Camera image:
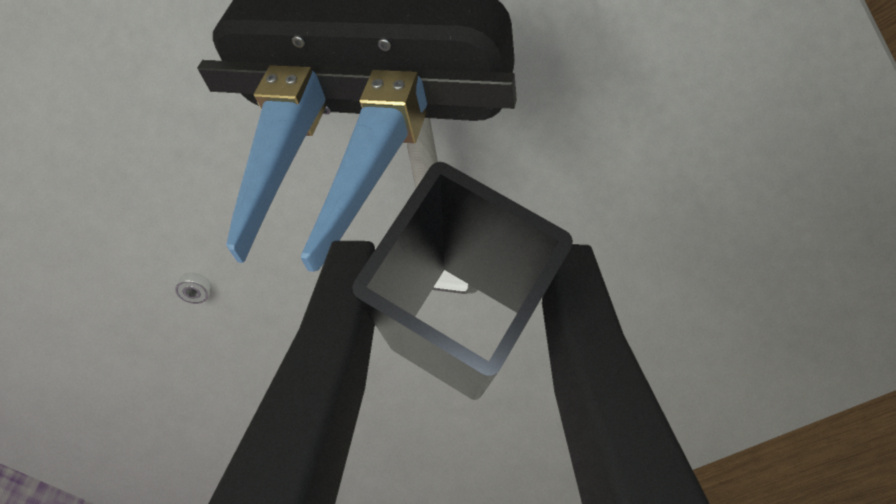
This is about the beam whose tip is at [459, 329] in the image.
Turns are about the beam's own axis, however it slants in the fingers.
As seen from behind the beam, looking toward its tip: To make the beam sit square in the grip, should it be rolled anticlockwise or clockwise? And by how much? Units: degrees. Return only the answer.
anticlockwise, 30°
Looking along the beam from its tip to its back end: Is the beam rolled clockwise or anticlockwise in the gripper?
anticlockwise
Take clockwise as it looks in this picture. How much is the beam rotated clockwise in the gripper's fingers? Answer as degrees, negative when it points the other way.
30
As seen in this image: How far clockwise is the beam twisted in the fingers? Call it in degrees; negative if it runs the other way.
30
